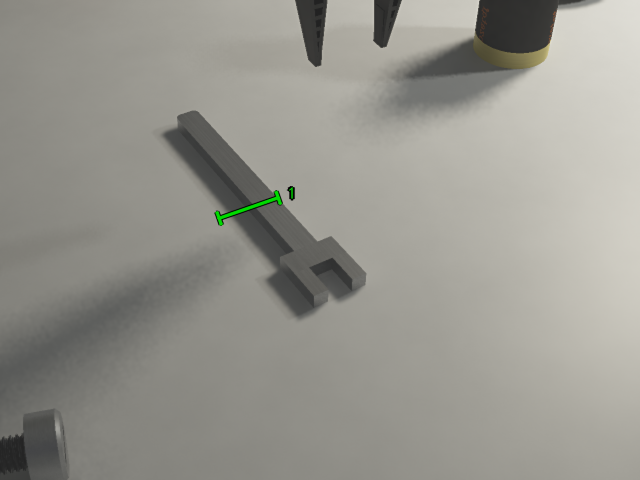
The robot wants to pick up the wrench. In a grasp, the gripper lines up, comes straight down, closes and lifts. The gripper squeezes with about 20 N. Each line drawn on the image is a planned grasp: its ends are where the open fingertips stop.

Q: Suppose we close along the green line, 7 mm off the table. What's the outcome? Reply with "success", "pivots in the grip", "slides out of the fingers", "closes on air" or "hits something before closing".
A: success

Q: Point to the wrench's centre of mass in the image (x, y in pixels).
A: [263, 204]
